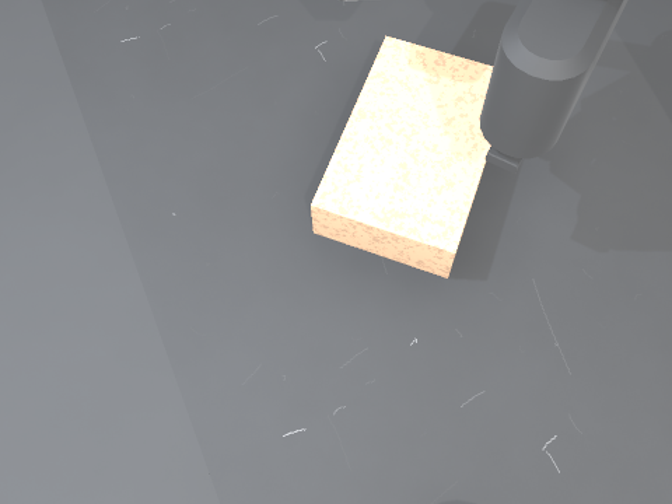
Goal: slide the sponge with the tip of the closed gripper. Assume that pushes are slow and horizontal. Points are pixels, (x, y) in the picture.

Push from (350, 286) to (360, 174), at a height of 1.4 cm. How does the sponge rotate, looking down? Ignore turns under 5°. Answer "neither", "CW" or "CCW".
CW
